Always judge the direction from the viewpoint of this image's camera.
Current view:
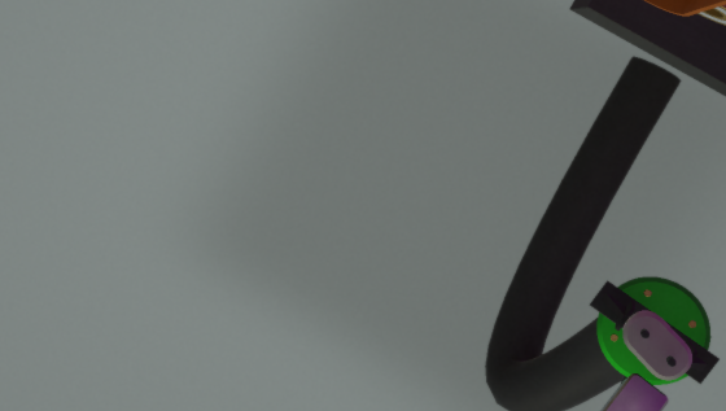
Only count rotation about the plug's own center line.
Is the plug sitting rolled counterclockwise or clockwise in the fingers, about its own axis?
clockwise
